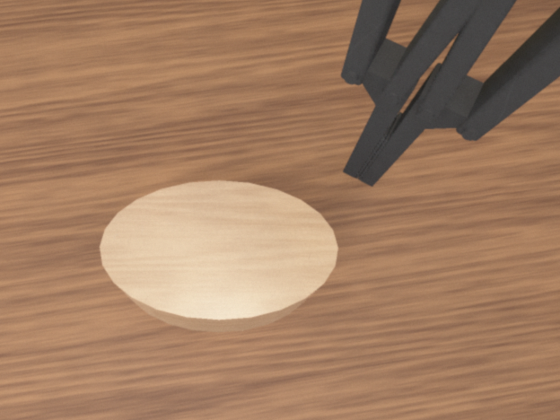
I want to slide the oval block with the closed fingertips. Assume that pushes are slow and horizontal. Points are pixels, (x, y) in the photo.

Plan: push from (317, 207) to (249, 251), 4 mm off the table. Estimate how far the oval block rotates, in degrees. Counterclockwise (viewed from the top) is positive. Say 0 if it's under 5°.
0
